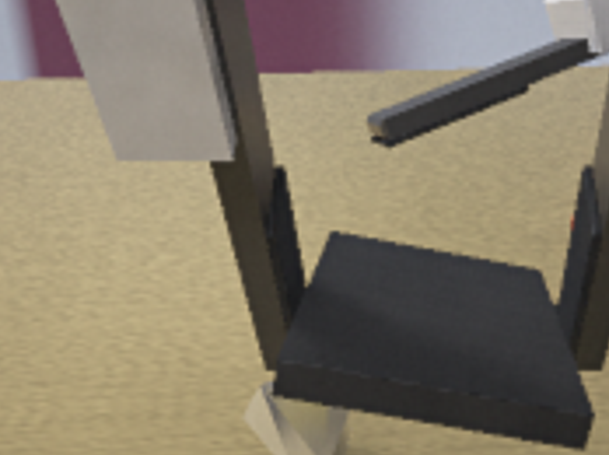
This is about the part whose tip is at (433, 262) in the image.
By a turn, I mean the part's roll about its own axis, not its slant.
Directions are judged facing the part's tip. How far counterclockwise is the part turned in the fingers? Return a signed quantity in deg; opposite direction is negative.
11
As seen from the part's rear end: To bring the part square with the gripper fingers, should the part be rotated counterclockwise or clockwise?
counterclockwise
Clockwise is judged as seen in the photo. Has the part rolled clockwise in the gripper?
yes
